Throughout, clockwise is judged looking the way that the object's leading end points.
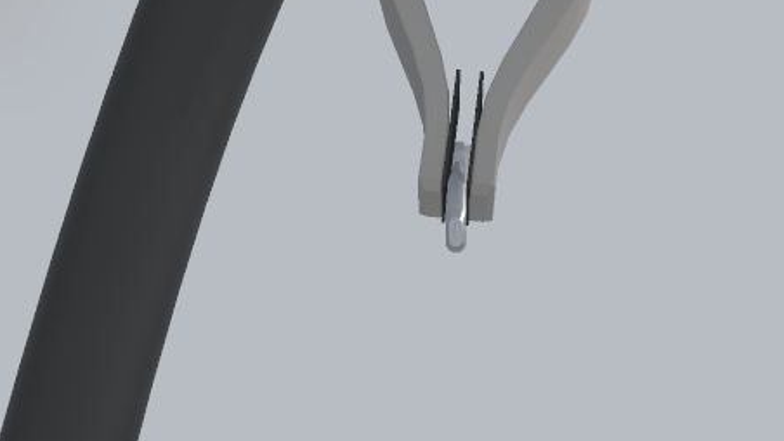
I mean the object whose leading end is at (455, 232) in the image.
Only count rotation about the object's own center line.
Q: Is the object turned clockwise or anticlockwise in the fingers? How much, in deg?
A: 6° clockwise

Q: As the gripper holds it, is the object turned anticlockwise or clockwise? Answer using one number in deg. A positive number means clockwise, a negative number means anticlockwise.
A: 6

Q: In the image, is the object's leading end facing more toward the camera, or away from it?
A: toward
